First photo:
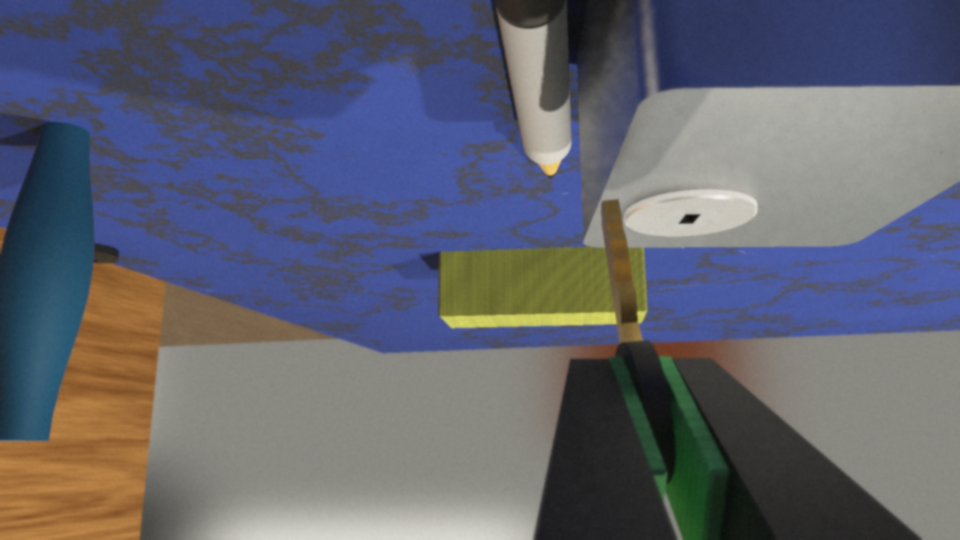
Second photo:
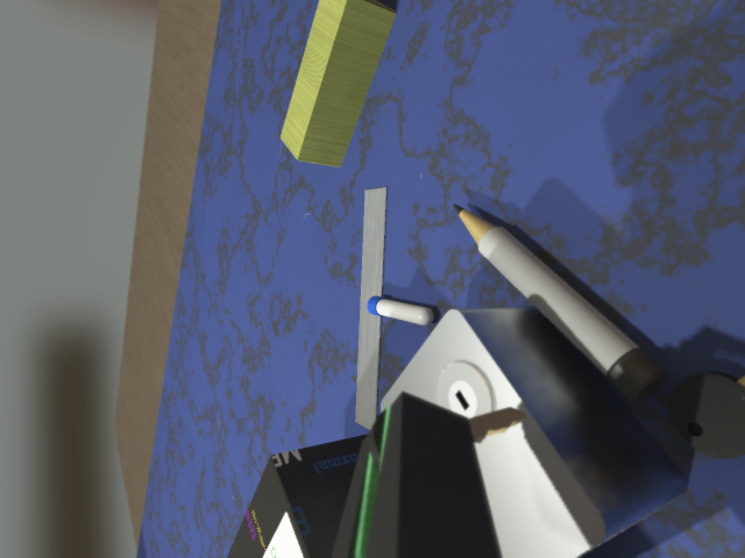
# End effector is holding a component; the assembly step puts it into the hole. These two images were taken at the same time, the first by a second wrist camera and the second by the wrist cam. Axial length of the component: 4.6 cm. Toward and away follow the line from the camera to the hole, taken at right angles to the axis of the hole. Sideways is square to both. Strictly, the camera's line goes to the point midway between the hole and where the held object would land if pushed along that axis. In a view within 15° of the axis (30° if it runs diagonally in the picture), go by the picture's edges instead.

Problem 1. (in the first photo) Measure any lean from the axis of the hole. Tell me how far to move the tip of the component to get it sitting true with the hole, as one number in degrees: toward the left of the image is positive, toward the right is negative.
-6°

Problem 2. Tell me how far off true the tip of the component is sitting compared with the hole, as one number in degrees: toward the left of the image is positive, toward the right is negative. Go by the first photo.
6°

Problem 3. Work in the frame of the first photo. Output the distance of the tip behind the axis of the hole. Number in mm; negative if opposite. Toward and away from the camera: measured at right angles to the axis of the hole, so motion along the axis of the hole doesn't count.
-20.1

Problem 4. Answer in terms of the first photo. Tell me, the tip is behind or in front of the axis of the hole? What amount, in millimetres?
20.1 mm in front

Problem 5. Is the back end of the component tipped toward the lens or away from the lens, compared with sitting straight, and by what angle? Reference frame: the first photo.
Away from the lens, 2°

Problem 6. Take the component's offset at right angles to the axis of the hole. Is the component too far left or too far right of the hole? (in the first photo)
left

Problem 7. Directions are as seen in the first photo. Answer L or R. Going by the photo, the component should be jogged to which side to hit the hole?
R

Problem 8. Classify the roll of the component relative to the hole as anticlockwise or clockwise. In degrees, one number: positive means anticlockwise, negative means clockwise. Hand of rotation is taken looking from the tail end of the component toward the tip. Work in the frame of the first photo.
-1
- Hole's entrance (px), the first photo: (689, 218)
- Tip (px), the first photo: (609, 201)
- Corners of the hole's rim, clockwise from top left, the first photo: (685, 213), (701, 213), (693, 223), (677, 223)
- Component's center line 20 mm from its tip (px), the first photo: (627, 318)
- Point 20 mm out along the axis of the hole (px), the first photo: (696, 322)
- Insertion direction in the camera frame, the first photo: [0.00, -0.97, 0.24]
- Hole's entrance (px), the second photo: (462, 400)
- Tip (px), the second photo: (521, 416)
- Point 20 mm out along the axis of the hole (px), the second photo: (413, 409)
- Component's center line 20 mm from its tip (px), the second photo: (466, 433)
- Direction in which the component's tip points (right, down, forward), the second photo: [0.85, -0.07, 0.51]
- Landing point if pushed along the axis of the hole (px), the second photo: (527, 415)
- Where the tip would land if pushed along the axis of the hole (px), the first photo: (609, 189)

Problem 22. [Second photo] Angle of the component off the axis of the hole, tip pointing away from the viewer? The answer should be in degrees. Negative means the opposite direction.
-6

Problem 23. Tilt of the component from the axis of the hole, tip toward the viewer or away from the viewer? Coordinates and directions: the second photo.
Toward
